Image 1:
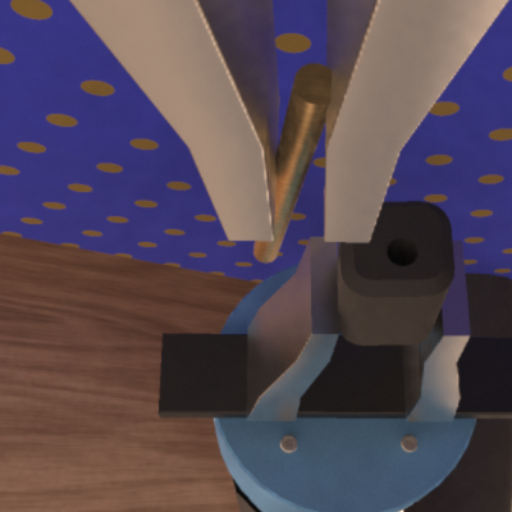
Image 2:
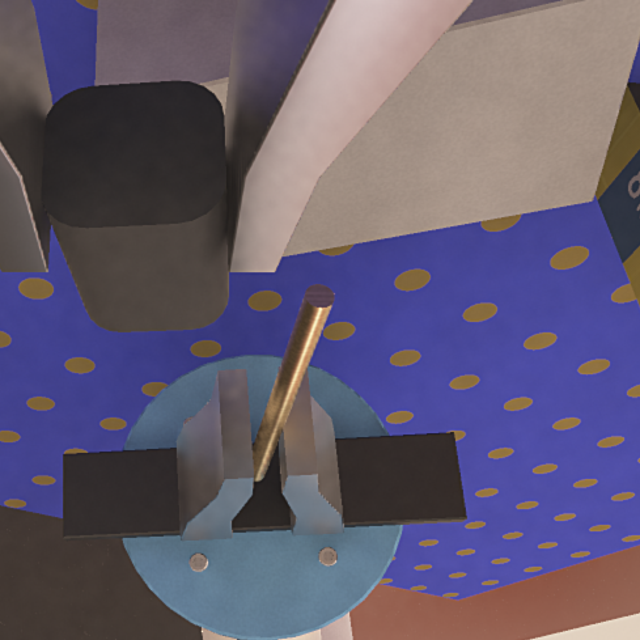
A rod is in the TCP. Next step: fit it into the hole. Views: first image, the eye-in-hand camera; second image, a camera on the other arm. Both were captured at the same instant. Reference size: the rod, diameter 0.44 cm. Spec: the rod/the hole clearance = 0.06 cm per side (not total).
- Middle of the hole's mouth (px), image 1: (402, 251)
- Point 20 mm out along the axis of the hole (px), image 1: (415, 196)
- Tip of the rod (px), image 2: (319, 295)
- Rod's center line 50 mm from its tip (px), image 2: (263, 447)
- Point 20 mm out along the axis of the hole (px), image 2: (164, 345)

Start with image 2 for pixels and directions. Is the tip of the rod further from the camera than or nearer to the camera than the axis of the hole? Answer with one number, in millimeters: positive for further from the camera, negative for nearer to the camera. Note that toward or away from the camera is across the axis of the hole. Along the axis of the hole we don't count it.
0
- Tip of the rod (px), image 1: (265, 250)

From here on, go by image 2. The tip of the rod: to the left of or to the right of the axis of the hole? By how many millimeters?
Right, 24 mm

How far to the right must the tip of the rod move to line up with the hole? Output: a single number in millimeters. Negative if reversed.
-24
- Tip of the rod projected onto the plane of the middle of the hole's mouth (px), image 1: (266, 257)
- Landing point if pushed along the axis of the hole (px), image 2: (321, 287)

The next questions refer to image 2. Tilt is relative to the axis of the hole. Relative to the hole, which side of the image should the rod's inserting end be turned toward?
Left

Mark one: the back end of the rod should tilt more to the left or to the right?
right
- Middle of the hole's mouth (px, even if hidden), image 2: (152, 289)

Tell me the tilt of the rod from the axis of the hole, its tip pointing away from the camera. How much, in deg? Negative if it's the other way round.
10.2

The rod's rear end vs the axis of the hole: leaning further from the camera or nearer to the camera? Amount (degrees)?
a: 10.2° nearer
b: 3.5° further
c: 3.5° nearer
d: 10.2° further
a
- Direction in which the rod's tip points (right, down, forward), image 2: [0.06, -0.50, -0.86]

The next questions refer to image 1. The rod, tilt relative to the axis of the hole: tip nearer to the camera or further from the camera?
Further

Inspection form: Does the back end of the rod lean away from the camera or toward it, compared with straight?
The back end leans 9.4° toward the camera.
